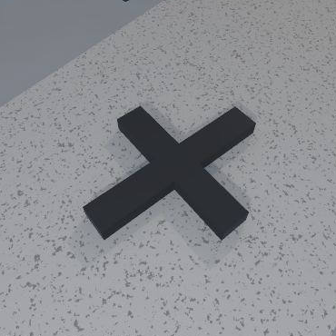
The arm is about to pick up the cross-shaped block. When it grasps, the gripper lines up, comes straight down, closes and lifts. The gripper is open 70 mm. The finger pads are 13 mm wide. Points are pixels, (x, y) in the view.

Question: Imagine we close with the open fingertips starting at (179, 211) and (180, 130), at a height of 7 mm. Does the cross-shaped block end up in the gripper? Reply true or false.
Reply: true
